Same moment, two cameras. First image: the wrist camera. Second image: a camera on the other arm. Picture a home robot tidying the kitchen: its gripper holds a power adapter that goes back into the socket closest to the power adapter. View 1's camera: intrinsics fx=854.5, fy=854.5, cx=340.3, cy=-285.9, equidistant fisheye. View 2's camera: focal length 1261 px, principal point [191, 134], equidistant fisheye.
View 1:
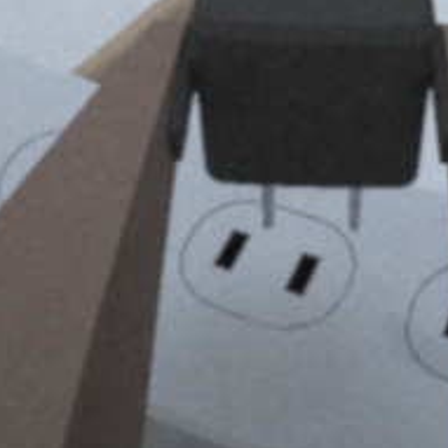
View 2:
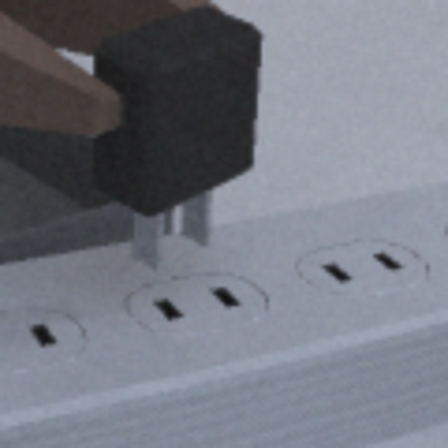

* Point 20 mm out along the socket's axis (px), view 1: [254, 199]
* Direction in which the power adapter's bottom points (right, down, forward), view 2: [-0.04, 0.89, 0.46]
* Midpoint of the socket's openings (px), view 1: [266, 262]
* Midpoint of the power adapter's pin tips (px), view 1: [311, 215]
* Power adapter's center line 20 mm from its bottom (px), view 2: [175, 160]
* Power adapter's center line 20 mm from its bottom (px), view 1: [312, 130]
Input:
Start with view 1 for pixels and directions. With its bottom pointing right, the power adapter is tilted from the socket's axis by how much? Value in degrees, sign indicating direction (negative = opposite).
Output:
-4
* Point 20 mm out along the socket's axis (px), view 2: [199, 212]
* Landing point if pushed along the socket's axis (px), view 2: [170, 318]
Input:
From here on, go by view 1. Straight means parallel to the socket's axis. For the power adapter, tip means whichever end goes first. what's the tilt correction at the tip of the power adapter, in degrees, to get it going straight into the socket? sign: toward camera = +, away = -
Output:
-5°
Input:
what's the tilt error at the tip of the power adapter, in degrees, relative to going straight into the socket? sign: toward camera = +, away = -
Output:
+5°
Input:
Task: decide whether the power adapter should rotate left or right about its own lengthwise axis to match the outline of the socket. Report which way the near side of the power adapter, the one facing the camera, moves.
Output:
Left
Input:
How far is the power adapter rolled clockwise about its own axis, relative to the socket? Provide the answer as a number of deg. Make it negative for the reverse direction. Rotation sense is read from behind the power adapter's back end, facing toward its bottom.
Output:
-21
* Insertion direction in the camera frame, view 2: [-0.02, 0.93, 0.37]
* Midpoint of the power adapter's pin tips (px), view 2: [171, 252]
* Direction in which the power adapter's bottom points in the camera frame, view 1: [-0.03, 0.94, 0.33]
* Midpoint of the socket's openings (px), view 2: [197, 303]
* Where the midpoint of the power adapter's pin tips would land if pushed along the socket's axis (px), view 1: [316, 259]
